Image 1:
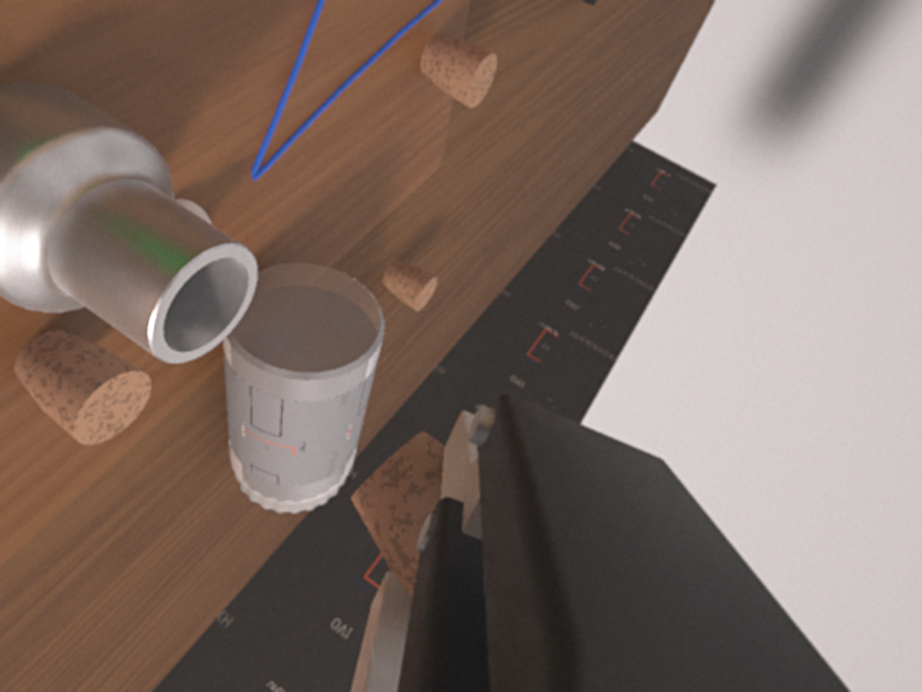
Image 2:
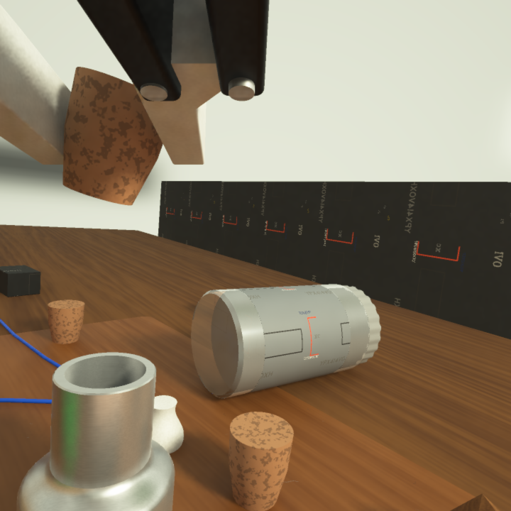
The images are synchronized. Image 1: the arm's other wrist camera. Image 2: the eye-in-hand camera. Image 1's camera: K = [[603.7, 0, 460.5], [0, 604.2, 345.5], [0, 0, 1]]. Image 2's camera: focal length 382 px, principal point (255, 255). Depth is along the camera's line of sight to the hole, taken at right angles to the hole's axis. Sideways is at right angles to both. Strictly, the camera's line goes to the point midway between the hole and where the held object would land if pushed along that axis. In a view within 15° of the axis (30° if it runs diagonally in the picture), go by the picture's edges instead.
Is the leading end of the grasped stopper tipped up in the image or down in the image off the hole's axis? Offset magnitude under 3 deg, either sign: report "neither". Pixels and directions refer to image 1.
up
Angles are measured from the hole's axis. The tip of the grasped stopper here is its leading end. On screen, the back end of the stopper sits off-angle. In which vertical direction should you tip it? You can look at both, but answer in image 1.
Up
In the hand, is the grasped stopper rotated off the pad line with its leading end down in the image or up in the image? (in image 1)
up
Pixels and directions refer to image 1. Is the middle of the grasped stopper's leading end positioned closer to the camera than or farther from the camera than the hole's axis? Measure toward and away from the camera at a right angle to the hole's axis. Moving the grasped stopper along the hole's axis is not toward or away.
closer
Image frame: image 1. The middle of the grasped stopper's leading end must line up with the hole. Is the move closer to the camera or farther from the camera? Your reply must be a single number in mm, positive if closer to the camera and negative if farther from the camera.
-12
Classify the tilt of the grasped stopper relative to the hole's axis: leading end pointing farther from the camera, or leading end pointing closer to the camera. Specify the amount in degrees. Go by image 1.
4 deg closer
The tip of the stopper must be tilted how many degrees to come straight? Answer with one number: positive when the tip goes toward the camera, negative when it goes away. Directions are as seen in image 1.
-4°
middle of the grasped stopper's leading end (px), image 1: (388, 464)
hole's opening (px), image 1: (208, 305)
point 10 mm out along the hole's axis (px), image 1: (243, 329)
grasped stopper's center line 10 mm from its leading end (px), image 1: (425, 505)
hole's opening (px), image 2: (106, 370)
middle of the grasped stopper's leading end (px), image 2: (98, 194)
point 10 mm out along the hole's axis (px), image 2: (108, 340)
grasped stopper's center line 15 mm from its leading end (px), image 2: (114, 139)
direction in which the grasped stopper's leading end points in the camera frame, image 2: [-0.33, 0.93, 0.14]
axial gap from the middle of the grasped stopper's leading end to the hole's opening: 56 mm
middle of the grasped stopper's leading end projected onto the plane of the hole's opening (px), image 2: (90, 389)
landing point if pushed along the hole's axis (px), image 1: (164, 309)
